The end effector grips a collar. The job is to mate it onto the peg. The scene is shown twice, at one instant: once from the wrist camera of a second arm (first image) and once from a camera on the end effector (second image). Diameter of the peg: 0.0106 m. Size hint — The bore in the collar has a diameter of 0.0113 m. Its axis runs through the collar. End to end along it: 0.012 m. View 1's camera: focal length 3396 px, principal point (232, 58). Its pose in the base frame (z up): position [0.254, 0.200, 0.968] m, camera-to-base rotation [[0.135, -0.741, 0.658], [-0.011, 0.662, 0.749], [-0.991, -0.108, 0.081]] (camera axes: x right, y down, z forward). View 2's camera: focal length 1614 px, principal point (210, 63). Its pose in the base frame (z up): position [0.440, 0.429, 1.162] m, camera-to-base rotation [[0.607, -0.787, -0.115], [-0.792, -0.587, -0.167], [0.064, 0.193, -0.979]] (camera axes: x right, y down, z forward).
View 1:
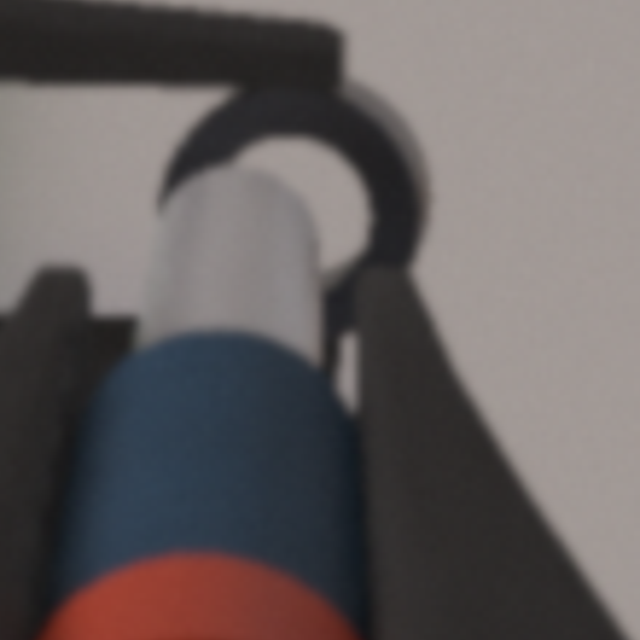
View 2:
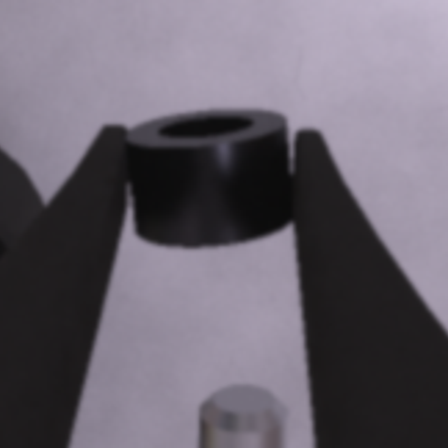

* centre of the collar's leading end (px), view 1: (288, 217)
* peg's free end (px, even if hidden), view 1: (236, 240)
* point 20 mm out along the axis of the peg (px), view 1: (242, 166)
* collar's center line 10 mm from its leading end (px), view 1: (302, 199)
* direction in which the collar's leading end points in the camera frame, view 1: [-0.12, 0.09, -0.99]
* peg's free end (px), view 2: (244, 398)
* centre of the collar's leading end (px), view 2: (215, 224)
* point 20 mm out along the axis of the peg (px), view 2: (248, 240)
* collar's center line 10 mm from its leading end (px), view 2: (207, 140)
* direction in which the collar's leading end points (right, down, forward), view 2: [0.10, 0.98, 0.17]
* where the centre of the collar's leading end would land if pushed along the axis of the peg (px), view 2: (212, 384)
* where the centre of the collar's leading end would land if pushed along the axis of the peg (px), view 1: (287, 297)

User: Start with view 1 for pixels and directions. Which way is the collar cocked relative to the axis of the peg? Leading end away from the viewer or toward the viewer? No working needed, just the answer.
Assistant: toward

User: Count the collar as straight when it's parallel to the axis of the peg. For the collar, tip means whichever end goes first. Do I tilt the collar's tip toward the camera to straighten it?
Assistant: No.

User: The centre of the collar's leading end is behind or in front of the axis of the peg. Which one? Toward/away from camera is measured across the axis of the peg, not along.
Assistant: behind

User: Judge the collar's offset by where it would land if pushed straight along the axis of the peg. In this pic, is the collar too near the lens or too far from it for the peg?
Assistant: Too far

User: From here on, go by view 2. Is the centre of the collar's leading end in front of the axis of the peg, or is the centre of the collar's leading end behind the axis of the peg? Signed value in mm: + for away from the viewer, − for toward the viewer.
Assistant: 3
